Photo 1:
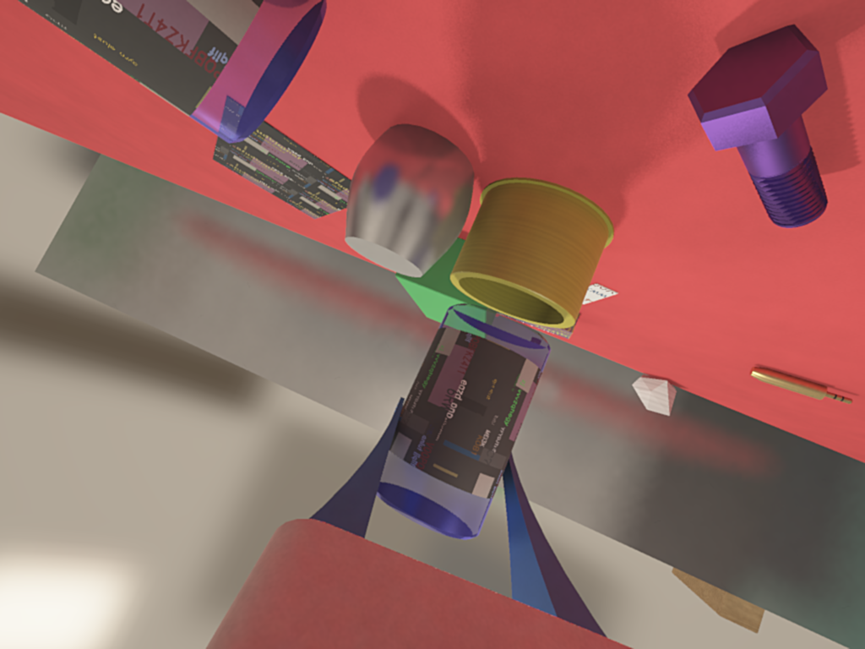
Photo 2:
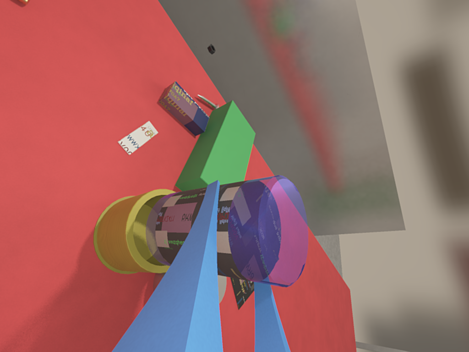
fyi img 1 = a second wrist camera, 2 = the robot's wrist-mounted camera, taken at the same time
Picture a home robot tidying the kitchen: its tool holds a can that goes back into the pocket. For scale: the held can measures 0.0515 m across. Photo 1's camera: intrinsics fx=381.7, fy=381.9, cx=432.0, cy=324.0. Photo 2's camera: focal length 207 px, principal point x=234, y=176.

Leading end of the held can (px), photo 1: x=498, y=327
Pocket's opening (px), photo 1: x=509, y=302
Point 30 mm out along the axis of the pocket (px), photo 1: x=485, y=360
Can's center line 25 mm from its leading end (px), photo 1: x=478, y=375
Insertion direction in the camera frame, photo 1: [0.39, -0.91, 0.11]
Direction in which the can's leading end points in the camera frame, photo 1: [0.41, -0.89, 0.19]
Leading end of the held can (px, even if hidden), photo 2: x=177, y=227
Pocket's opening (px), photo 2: x=166, y=228
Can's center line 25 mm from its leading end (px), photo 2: x=201, y=227
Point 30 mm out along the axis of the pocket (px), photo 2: x=193, y=224
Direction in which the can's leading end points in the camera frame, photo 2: [-0.78, 0.15, 0.60]
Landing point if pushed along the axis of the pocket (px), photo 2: x=166, y=229
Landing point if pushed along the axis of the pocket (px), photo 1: x=509, y=301
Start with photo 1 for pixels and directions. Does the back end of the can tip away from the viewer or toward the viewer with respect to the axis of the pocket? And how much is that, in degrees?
5° toward
